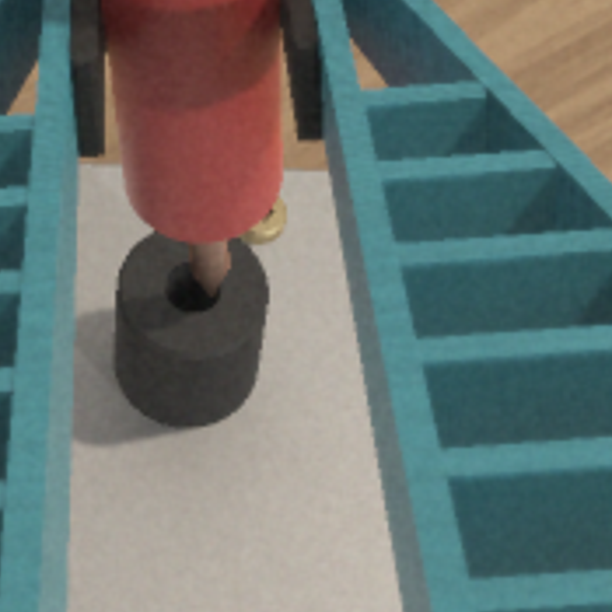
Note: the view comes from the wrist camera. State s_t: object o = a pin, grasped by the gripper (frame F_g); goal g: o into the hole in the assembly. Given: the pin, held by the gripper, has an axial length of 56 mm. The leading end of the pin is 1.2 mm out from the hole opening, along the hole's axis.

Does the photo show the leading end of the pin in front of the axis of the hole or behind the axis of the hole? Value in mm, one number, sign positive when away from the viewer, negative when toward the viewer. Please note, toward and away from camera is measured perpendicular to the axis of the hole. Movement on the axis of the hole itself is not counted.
-1
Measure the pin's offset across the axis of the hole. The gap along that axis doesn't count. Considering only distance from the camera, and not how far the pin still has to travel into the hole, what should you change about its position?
Move it farther from the camera
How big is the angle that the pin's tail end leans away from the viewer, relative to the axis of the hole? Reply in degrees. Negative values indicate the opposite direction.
-1
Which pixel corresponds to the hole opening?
[193, 287]
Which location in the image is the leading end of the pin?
[211, 294]
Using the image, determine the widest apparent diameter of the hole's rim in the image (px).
58
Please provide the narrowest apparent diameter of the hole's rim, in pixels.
52
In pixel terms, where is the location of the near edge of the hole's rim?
[190, 313]
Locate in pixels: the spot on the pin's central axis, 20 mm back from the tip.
[201, 152]
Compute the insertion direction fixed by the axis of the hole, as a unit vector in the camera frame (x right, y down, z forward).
[-0.04, 0.69, 0.72]
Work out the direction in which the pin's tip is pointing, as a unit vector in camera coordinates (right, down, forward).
[0.05, 0.68, 0.73]
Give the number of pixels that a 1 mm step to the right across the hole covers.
12.7
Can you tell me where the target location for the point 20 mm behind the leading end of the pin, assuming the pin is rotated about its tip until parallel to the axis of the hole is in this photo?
[227, 149]
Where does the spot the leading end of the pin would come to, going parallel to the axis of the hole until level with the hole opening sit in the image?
[210, 302]
